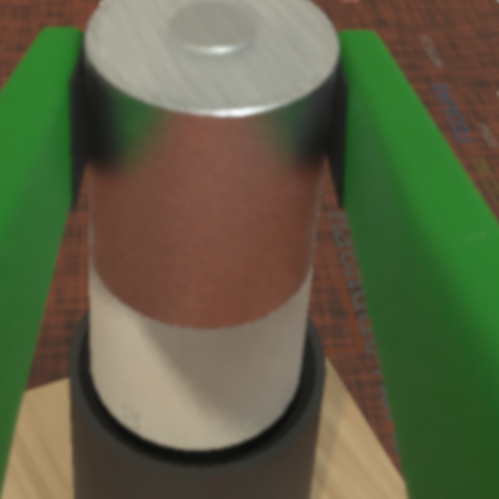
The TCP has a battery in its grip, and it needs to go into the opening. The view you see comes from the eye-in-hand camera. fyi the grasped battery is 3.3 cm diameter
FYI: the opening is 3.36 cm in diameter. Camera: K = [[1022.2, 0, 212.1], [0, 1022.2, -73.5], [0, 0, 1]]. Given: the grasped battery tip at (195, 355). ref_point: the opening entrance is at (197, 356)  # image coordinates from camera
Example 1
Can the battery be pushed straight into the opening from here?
Yes. It's lined up and straight, so push it straight in.
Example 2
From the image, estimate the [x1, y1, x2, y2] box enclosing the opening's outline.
[91, 275, 303, 454]
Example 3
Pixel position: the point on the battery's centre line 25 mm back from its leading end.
(201, 237)
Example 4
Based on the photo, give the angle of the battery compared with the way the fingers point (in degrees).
76.5
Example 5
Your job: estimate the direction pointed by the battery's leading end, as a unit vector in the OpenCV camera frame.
[-0.04, 0.88, 0.46]
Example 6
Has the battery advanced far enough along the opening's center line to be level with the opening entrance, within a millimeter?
Yes
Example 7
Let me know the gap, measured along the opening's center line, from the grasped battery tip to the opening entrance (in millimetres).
0.2
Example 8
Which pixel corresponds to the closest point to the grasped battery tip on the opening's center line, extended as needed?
(197, 355)
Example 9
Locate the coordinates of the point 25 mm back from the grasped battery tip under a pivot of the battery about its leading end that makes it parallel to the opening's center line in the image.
(200, 238)
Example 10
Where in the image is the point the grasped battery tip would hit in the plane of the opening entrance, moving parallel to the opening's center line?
(195, 356)
